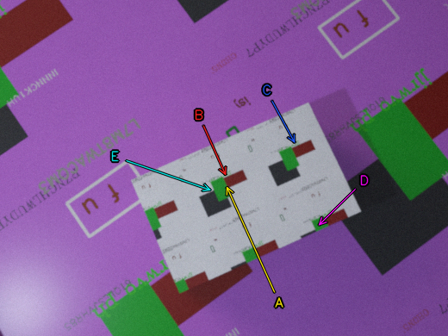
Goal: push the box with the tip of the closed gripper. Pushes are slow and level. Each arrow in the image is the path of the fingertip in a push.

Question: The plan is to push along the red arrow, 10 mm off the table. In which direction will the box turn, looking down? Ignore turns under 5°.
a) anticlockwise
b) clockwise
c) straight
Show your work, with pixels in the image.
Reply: The push goes from (203, 125) to (225, 174).
In the image, it goes mostly down.
The center of mass is at (241, 198).
The push's line passes through the center of mass.
Pushing down, through the center of mass, slides it with almost no turn.
Answer: c
